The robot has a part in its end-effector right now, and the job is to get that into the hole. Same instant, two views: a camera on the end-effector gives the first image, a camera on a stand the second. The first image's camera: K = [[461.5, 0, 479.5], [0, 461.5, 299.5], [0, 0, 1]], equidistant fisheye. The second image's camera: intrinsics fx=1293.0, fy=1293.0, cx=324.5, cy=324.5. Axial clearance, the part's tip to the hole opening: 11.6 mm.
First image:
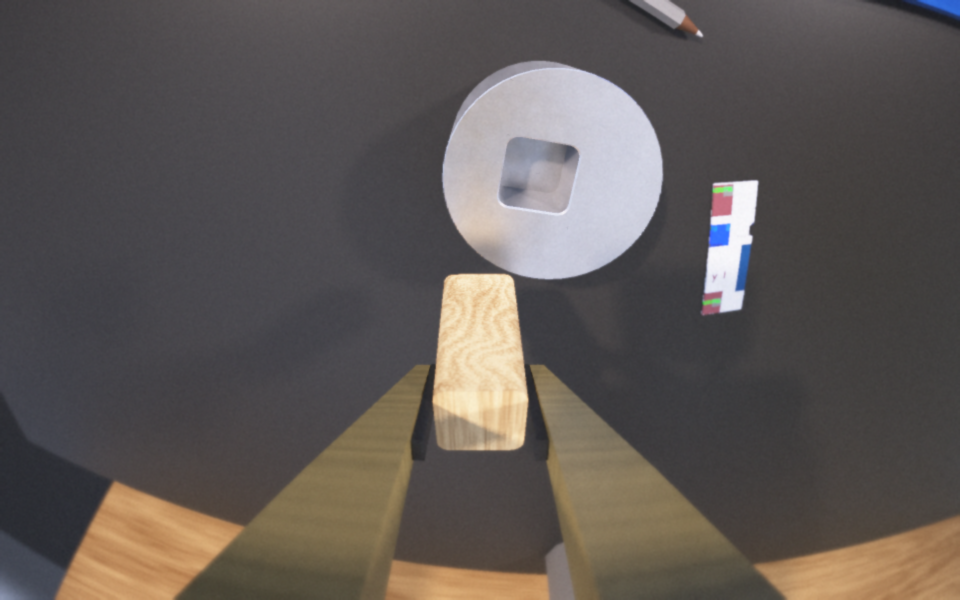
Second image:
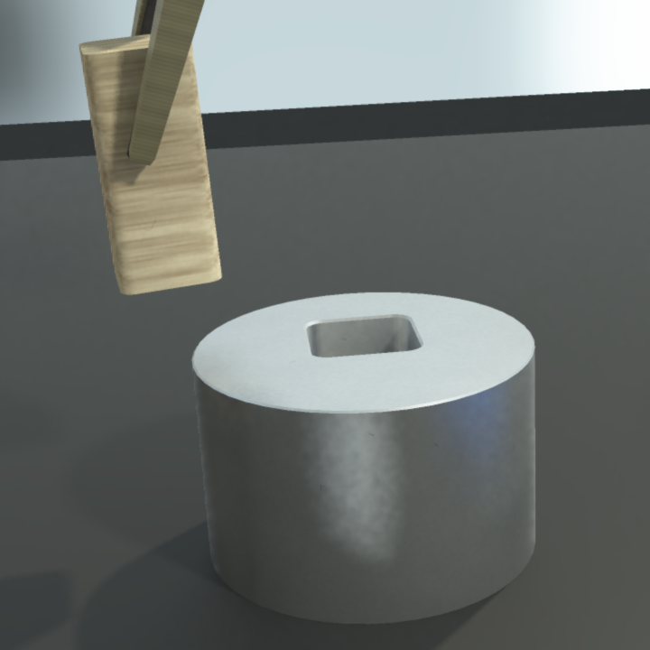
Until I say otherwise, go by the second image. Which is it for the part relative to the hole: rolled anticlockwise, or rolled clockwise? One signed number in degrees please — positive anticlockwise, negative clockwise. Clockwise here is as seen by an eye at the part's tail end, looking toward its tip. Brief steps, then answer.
Across its tip, its midline runs from [117, 281] to [216, 266]
Matched to the hole, that would run from [117, 279] to [216, 268]
So it's rolled about 8° anticlockwise
So: +8
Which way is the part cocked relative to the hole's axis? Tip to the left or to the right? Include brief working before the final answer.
Tip at [167, 273]
30 mm back along its center line: [145, 119]
If it were straight, that would be at [151, 118]
The difference has a component of 6.4 px to the left
At about 5.44 px/mm, that's 6.4 / 5.44 = 1.2 mm
Its tail end leans asin(1.2 / 30) = 2° that way, so its tip points to the right
So: Right
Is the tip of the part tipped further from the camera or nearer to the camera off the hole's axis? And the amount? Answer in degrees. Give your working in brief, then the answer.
If it were straight, the part would be seen about 74° from end-on
It's seen about 73° from end-on
Its tail end leans 74 - 73 = 1° nearer to the camera, so its tip points further from the camera
So: Further, 1°
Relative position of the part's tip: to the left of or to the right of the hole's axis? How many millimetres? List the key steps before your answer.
Tip at [167, 273], hole at [362, 334]
Gap along the axis ≈ 11.6 mm
Pushed straight in, it lands at [172, 330]
Its miss has a component of 188.3 px to the left
Scale that way ≈ 5.21 px/mm
Offset = 188.3 / 5.21 = 36.1 mm
So: Left, 36.1 mm
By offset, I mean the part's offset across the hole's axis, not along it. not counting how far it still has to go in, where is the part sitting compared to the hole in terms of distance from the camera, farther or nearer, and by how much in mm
farther, 10.8 mm
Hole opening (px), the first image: [538, 176]
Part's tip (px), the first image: [479, 303]
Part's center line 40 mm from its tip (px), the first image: [480, 408]
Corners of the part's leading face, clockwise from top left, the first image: [443, 274], [514, 274], [511, 329], [446, 330]
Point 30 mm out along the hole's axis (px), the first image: [554, 216]
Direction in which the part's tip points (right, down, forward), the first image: [-0.01, -0.57, 0.82]
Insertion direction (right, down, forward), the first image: [0.00, -0.53, 0.85]
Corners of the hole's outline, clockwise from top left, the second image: [304, 322], [407, 313], [423, 348], [312, 357]
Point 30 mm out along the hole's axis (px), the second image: [354, 179]
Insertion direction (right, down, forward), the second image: [0.06, 0.94, 0.33]
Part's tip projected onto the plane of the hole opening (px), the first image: [479, 283]
